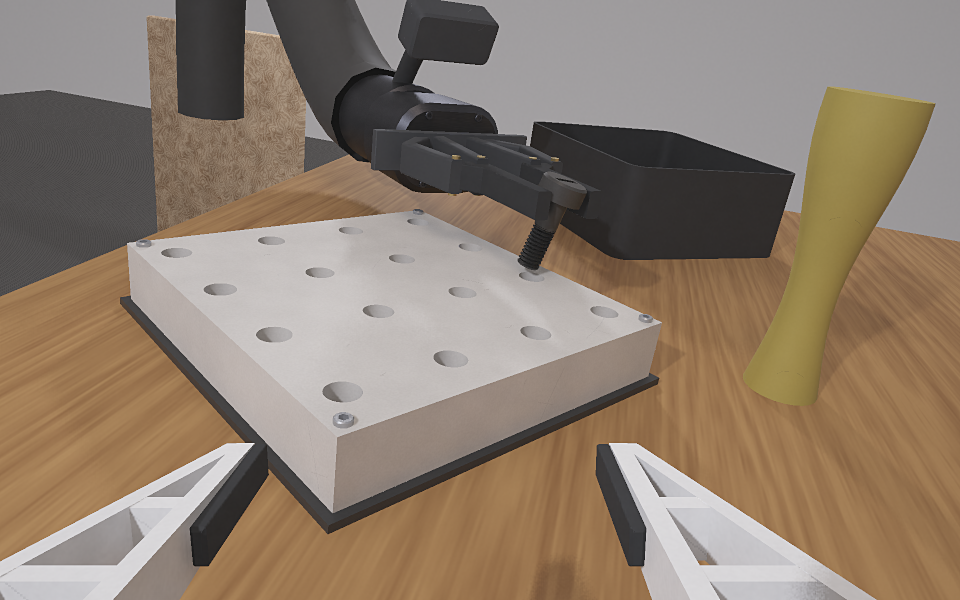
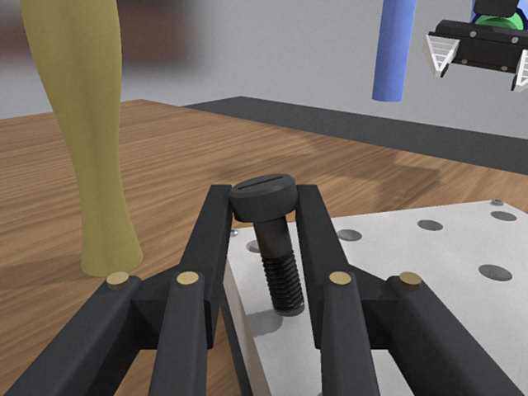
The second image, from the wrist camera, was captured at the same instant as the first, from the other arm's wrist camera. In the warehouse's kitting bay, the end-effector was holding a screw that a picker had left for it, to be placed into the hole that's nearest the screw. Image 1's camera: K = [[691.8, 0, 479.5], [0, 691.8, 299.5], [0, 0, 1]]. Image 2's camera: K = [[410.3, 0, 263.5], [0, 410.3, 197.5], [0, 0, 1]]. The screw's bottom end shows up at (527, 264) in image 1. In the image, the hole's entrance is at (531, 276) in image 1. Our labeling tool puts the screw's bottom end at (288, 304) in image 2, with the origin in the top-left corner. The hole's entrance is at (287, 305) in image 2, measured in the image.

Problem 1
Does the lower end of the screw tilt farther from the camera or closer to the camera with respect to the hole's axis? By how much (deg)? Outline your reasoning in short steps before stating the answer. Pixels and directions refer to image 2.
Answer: If it were straight, the screw would be seen about 53° from end-on
It's seen about 60° from end-on
Its tail end leans 60 - 53 = 7° farther from the camera, so its lower end points closer to the camera
Answer: 7° closer

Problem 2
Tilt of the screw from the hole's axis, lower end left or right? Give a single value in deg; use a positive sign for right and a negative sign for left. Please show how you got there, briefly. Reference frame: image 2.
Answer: Lower end at (288, 304)
30 mm back along its center line: (271, 228)
If it were straight, that would be at (291, 230)
The difference has a component of 20.2 px left
At about 2.95 px/mm, that's 20.2 / 2.95 = 6.8 mm
Its tail end leans asin(6.8 / 30) = 13° that way, so its lower end points right
Answer: +13

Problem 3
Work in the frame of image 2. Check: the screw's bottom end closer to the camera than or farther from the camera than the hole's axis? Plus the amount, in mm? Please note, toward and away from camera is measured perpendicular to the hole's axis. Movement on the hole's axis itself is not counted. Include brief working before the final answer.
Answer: Image 2: lower end at (288, 304), hole at (287, 305)
Image 1: lower end at (527, 264), hole at (531, 276)
Let g be the gap along the axis, d the offset away from image 2's camera, and s the offset to the right in image 2
s ≈ 0.4 mm
In image 2 it looks 0.4 mm out along the axis: 0.79 g + 0.61 d = 0.4
In image 1 it looks 5.6 mm out along the axis: 0.94 g - 0.29 d - 0.18 s = 5.6
Solving: g = 4.5 mm, d = -5.1 mm
Answer: 5.1 mm closer
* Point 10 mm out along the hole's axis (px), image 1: (534, 258)
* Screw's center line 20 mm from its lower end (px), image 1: (543, 229)
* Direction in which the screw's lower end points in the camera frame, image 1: [-0.38, 0.85, 0.36]
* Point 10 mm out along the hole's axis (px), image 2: (288, 283)
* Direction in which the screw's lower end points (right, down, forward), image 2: [0.22, 0.94, 0.26]
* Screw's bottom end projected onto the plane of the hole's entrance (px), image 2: (288, 314)
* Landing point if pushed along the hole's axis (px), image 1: (526, 273)
